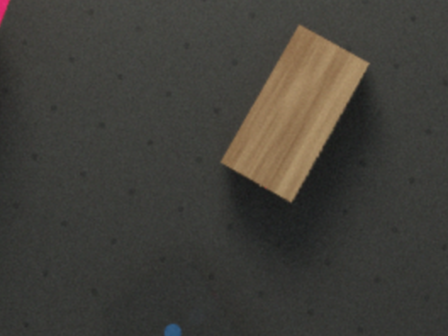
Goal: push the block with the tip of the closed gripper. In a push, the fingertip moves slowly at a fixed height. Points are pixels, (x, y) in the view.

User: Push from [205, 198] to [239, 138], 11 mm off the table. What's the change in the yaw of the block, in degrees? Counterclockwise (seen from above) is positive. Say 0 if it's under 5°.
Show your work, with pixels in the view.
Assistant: In the view, it goes mostly up.
The center of mass is at [295, 114].
The push's line passes left of the center of mass.
Pushing up, left of the center of mass, turns it clockwise.
Answer: -19
